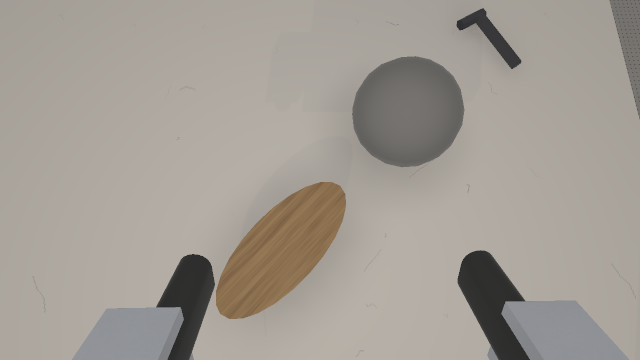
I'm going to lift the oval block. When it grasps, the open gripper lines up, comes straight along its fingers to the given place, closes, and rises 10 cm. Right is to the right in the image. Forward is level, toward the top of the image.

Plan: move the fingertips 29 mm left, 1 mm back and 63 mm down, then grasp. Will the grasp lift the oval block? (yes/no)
no
